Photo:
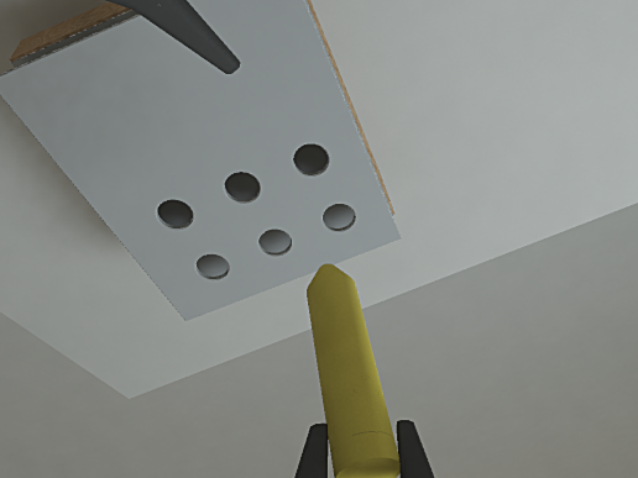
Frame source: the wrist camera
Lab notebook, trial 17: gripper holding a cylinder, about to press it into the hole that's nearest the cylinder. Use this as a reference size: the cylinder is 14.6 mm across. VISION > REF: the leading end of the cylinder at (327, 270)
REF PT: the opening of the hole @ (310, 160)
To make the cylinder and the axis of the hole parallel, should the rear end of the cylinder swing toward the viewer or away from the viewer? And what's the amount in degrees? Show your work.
Tip at (327, 270)
50 mm back along its center line: (356, 415)
If it were straight, that would be at (345, 403)
The difference has a component of 14.2 px away from the viewer
At about 2.73 px/mm, that's 14.2 / 2.73 = 5.2 mm
Its rear end leans asin(5.2 / 50) = 6° that way, so its tip points toward the viewer
Final answer: 6° toward
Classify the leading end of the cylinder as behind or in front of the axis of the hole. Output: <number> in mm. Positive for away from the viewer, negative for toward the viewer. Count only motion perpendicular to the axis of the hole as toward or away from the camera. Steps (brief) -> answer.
Tip at (327, 270), hole at (310, 160)
Gap along the axis ≈ 81.9 mm
Pushed straight in, it lands at (310, 153)
Its miss has a component of 7.0 px toward the viewer
Scale that way ≈ 2.12 px/mm
Offset = 7.0 / 2.12 = 3.3 mm
Final answer: -3.3
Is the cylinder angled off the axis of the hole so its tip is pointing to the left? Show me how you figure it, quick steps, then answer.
Tip at (327, 270)
50 mm back along its center line: (356, 415)
If it were straight, that would be at (345, 403)
The difference has a component of 9.0 px to the right
At about 4.33 px/mm, that's 9.0 / 4.33 = 2.1 mm
Its rear end leans asin(2.1 / 50) = 2° that way, so its tip points to the left
Final answer: Yes
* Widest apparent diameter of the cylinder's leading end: 18 px
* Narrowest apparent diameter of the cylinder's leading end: 13 px
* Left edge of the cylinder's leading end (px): (318, 271)
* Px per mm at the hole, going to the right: 2.3
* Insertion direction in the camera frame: [-0.15, -0.57, 0.81]
